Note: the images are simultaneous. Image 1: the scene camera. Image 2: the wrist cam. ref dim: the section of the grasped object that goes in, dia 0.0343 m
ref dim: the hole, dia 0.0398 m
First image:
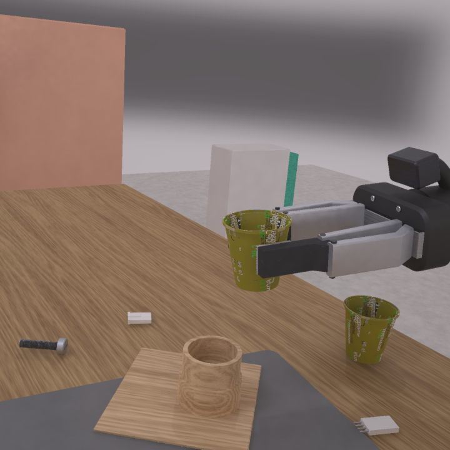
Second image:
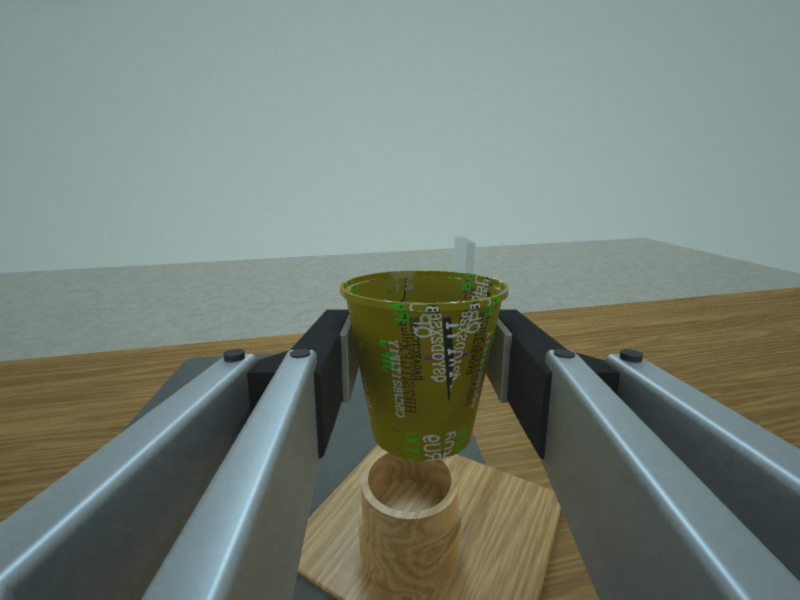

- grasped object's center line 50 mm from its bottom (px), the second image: x=423, y=290
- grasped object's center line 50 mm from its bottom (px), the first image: x=257, y=222
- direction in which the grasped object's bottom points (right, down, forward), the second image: [0.00, 0.97, 0.23]
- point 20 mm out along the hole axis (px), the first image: x=214, y=327
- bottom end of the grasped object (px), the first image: x=257, y=282

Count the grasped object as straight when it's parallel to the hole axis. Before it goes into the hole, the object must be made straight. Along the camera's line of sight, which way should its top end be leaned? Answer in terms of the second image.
Toward the camera

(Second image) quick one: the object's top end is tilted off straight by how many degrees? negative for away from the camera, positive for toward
-6°
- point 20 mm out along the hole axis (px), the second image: x=409, y=442
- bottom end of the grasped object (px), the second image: x=421, y=430

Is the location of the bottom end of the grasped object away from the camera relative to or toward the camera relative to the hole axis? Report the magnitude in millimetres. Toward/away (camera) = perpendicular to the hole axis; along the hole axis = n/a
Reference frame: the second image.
toward, 34.3 mm

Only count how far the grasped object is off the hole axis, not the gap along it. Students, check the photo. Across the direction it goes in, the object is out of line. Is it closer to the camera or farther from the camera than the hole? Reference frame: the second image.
Closer

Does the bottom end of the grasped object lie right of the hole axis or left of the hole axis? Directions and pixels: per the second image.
right

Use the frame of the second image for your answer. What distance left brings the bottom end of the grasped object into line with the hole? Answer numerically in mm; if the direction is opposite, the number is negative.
4.7
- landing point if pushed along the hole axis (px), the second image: x=419, y=543
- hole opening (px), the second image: x=409, y=477
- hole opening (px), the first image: x=212, y=350
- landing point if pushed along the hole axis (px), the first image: x=250, y=342
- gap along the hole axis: 53.7 mm

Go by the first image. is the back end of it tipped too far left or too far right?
left

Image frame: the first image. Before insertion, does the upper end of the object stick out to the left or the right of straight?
left
